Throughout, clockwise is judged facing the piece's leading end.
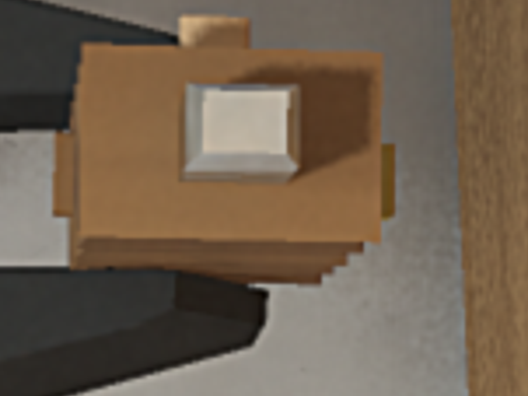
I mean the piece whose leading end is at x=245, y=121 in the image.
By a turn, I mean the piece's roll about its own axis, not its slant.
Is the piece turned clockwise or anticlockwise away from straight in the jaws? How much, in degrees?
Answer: Anticlockwise, 4 degrees
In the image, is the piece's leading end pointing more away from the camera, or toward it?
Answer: Toward
